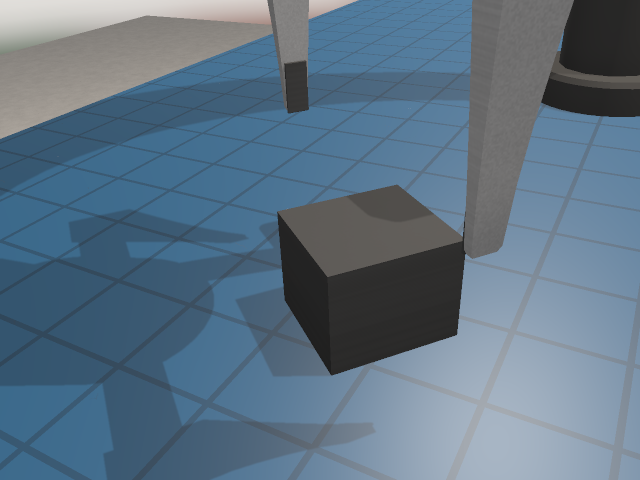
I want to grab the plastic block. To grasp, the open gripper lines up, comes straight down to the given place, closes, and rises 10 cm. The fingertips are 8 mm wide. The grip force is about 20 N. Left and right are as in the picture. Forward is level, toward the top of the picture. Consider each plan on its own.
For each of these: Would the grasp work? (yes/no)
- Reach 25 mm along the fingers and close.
yes
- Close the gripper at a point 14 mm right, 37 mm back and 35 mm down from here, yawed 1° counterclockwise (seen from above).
no
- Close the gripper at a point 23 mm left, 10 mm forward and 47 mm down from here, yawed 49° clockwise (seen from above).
no
